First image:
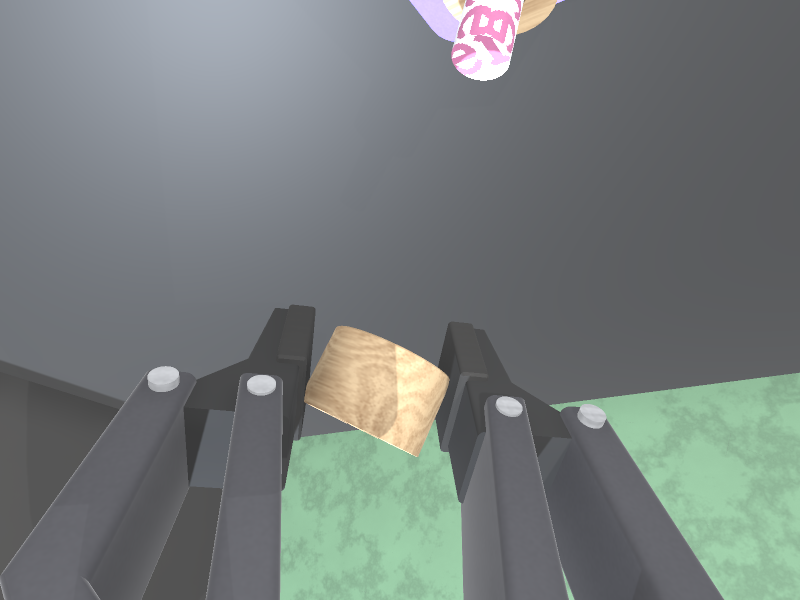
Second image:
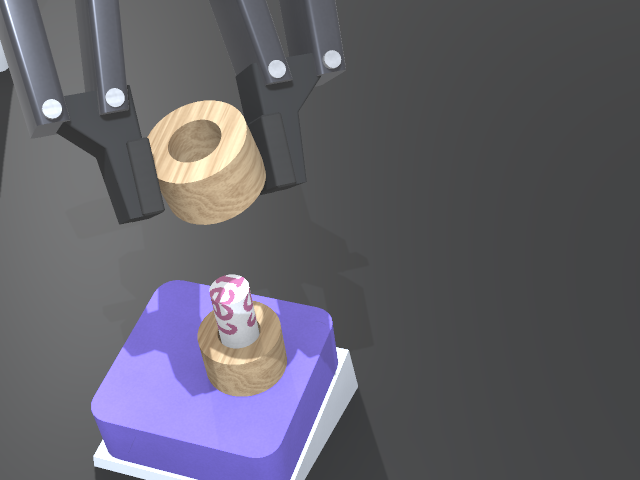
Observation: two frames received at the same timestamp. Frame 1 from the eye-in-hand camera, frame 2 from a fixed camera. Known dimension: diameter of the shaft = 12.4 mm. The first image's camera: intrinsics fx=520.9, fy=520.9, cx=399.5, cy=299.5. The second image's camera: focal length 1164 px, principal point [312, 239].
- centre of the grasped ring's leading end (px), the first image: [393, 354]
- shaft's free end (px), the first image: [480, 58]
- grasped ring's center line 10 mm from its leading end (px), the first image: [372, 398]
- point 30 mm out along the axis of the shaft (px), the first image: [449, 181]
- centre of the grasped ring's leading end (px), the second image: [216, 183]
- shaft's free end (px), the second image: [229, 289]
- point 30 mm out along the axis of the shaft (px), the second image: [212, 219]
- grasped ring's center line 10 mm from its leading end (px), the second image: [203, 158]
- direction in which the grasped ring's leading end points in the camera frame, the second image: [0.26, 0.59, 0.76]
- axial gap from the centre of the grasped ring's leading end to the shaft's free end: 61.4 mm
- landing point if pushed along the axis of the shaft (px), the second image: [250, 336]
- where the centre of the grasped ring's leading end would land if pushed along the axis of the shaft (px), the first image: [453, 117]

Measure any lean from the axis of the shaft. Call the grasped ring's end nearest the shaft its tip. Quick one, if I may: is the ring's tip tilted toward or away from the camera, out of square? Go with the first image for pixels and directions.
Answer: Toward

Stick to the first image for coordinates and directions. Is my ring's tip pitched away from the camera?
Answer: No.

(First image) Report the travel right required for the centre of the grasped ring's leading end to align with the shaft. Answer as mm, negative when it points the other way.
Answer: 2.6

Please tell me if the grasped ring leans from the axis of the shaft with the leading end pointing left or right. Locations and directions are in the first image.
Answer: right

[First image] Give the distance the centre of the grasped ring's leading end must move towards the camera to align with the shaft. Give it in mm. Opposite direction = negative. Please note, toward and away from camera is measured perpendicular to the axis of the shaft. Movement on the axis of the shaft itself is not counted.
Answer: 20.7

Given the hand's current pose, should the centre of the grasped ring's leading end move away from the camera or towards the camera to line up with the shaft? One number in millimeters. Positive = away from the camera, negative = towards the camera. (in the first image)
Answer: -20.7
